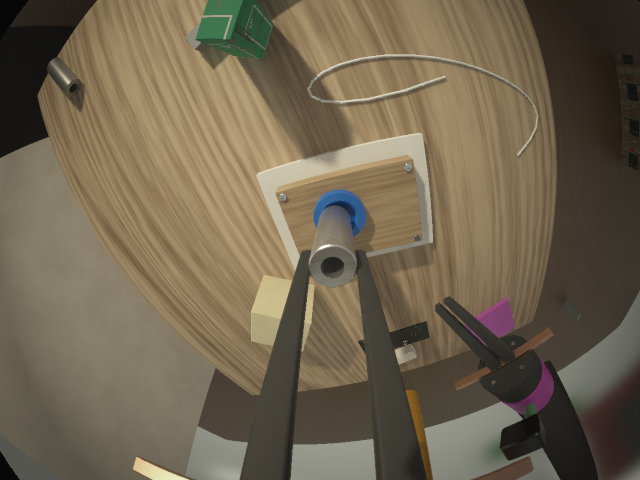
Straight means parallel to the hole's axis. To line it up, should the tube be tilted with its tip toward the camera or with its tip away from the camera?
Tilt it 8° with its tip toward the camera.

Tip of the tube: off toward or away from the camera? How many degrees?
Away, 8°

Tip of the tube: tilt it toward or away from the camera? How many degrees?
Toward, 8°

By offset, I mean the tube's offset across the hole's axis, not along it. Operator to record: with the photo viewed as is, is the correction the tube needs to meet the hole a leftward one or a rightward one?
Rightward

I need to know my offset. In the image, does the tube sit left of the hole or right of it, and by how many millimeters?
Left of it, 4.1 mm

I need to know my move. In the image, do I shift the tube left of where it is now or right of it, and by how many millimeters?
Right of it, 4.1 mm

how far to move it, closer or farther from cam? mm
closer, 1.4 mm
